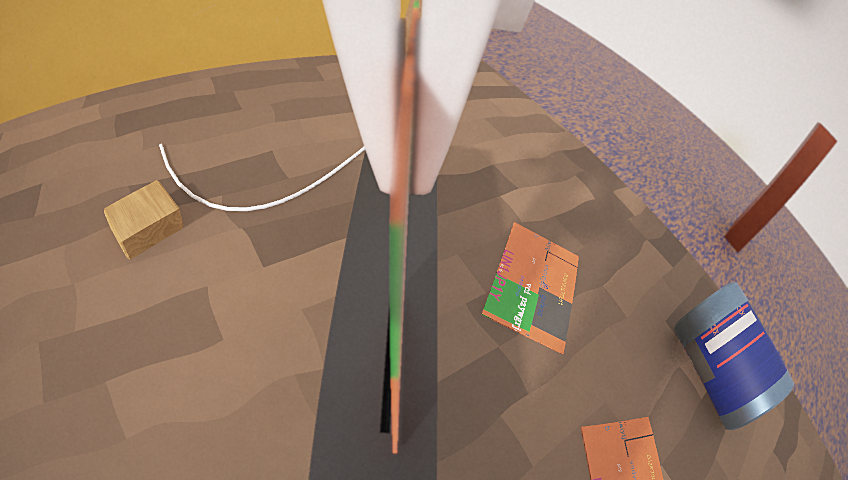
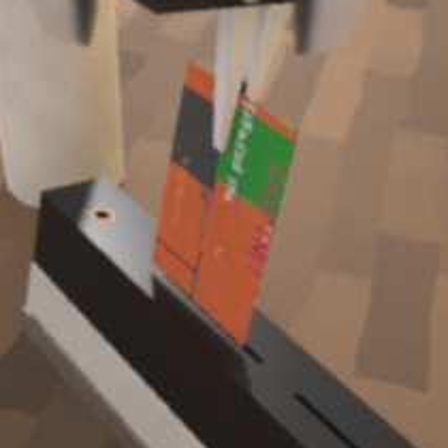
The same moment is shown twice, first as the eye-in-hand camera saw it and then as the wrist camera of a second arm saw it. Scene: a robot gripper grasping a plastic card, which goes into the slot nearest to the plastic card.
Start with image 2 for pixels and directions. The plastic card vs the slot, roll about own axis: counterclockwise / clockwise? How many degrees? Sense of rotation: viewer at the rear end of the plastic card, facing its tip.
Counterclockwise, 1°
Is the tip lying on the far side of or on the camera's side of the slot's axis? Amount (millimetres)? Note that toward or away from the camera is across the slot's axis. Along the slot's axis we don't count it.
Far side, 2.6 mm
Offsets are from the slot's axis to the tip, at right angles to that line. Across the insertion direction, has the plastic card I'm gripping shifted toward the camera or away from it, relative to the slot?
It has shifted away from the camera.
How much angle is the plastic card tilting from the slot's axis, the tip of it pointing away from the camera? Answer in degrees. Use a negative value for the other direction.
1
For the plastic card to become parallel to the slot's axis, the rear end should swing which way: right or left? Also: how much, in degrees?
0°
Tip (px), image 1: (398, 360)
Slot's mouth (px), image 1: (390, 342)
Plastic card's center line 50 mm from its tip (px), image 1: (402, 243)
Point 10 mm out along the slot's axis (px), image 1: (390, 326)
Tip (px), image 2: (195, 301)
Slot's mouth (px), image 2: (211, 316)
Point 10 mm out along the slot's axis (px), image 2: (216, 294)
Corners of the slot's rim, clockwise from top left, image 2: (163, 275), (169, 273), (264, 361), (258, 363)
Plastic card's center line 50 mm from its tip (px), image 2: (220, 187)
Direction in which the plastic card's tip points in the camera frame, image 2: [-0.19, 0.86, 0.46]
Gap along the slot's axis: 2.7 mm
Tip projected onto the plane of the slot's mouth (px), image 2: (194, 307)
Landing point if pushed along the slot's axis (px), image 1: (398, 364)
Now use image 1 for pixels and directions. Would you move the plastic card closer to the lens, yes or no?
No
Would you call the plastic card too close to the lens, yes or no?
Yes
